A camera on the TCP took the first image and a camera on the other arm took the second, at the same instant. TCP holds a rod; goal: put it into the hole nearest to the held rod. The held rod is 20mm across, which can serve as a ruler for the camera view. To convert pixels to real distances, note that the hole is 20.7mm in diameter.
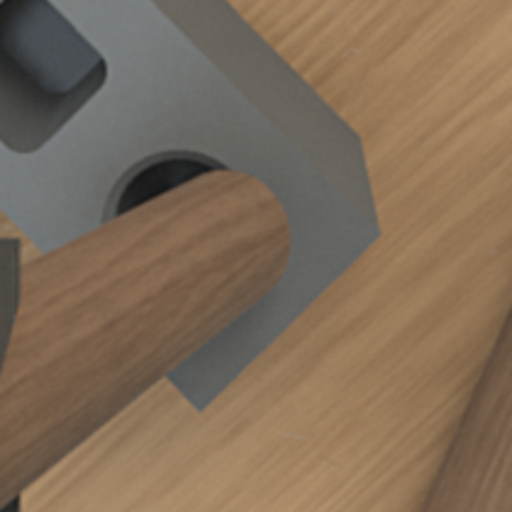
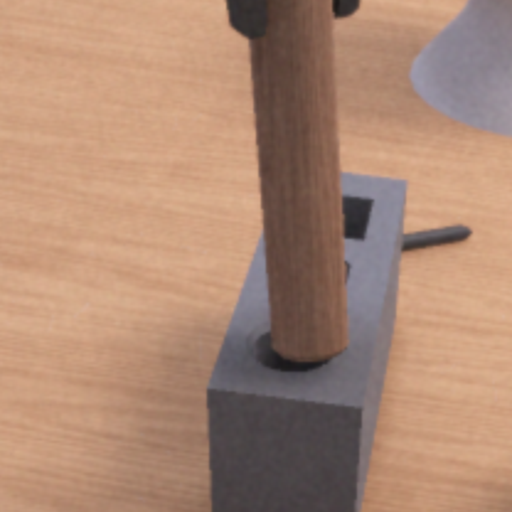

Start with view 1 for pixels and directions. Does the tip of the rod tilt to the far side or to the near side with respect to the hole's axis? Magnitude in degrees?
far side, 5°

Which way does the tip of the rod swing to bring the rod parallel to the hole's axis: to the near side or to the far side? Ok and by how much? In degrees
near side, 5°

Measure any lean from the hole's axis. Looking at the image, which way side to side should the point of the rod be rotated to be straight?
Left

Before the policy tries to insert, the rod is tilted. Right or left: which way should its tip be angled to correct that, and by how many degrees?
Left, 18 degrees

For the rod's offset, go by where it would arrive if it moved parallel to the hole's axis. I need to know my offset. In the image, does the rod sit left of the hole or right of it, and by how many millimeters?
Right of it, 8.5 mm
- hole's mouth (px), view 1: x=178, y=227
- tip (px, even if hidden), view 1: x=232, y=234
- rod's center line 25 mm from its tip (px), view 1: x=174, y=271
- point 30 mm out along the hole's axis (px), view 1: x=165, y=303
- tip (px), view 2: x=311, y=352
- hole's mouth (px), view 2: x=291, y=344
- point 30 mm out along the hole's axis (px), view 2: x=293, y=246
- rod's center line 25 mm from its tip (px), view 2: x=305, y=257
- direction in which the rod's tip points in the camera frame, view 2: [0.01, 0.90, 0.43]
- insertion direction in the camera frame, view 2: [-0.10, 0.72, 0.68]
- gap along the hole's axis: 2.7 mm
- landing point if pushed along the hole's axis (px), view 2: x=310, y=360
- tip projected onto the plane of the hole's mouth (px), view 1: x=233, y=228

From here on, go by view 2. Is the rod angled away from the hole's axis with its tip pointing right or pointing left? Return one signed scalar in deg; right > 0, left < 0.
5

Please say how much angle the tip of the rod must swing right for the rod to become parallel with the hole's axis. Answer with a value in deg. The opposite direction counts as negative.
-5
